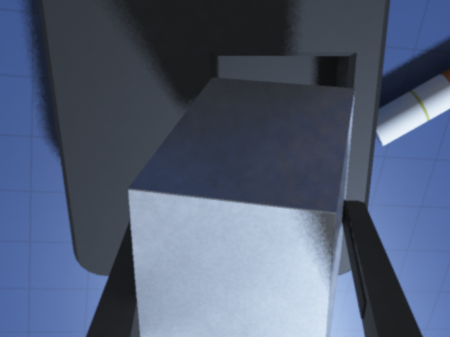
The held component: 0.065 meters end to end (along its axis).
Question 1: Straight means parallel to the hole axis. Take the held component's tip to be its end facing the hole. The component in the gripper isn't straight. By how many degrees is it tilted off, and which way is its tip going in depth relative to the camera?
3.5°, tip away from the camera

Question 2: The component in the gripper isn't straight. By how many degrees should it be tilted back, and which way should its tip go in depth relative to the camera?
3.5°, tip toward the camera

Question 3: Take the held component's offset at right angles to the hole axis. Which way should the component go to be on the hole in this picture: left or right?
right

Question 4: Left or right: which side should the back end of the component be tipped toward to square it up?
Right

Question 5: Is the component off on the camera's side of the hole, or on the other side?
the camera's side
